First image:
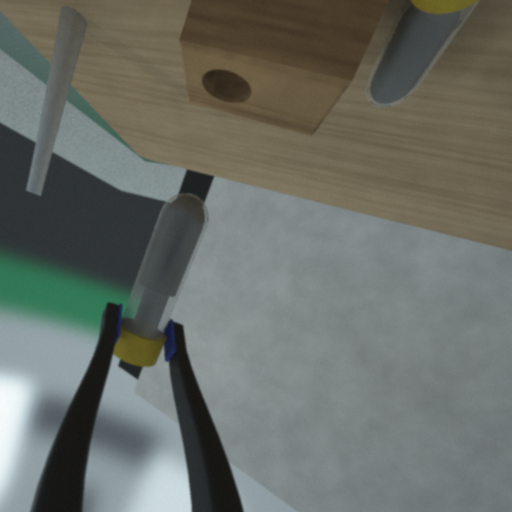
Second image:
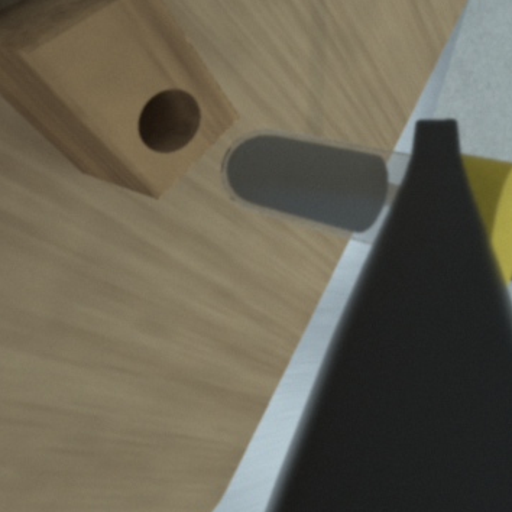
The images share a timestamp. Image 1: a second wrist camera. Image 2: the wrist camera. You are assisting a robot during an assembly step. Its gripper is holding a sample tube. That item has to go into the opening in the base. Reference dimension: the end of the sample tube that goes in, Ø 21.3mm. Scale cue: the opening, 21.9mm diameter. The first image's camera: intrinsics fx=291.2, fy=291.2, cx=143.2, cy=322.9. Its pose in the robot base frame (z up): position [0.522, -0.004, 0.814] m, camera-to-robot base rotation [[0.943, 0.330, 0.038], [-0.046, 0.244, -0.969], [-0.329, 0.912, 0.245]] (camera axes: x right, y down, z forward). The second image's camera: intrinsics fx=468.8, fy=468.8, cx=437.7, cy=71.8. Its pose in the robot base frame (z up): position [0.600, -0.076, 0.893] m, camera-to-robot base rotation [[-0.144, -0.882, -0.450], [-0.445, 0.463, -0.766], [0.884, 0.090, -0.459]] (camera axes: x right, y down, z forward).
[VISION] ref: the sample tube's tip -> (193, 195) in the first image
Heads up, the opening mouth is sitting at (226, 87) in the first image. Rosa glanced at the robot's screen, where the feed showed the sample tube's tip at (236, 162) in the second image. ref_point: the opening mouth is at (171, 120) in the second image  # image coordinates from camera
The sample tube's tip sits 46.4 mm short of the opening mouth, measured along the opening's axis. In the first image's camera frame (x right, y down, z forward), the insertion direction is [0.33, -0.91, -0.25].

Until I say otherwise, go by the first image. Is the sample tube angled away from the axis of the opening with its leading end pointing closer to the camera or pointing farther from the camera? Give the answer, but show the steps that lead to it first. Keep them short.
If it were straight, the sample tube would be seen about 79° from end-on
It's seen about 81° from end-on
Its tail end leans 81 - 79 = 2° farther from the camera, so its leading end points closer to the camera
Answer: Closer

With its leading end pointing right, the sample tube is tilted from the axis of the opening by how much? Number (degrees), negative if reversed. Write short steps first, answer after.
Leading end at (193, 195)
50 mm back along its center line: (151, 303)
If it were straight, that would be at (153, 305)
The difference has a component of 2.2 px left
At about 2.13 px/mm, that's 2.2 / 2.13 = 1.0 mm
Its tail end leans asin(1.0 / 50) = 1° that way, so its leading end points right
Answer: +1

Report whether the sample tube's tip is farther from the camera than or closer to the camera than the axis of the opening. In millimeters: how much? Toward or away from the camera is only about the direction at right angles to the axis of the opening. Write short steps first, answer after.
The first image: leading end at (193, 195), opening at (226, 87)
The second image: leading end at (236, 162), opening at (171, 120)
Let g be the gap along the axis, d the offset away from the first image's camera, and s the offset to the right in the first image
s ≈ 2.4 mm
In the first image it looks 36.3 mm out along the axis: 0.9 g + 0.45 d = 36.3
In the second image it looks 7.0 mm across the axis (down is positive): -0.73 d - 0.68 s = 7.0
Solving: g = 46.2 mm, d = -11.8 mm
Answer: Closer, 11.8 mm
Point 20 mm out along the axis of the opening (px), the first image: (208, 137)
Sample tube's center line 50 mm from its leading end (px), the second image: (395, 199)
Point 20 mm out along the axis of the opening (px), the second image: (210, 129)
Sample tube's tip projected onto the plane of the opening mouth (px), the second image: (135, 136)
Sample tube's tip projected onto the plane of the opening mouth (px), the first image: (238, 72)

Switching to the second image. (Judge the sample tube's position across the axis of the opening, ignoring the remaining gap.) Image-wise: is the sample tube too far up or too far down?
Too far down

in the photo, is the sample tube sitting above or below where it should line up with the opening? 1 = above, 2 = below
2
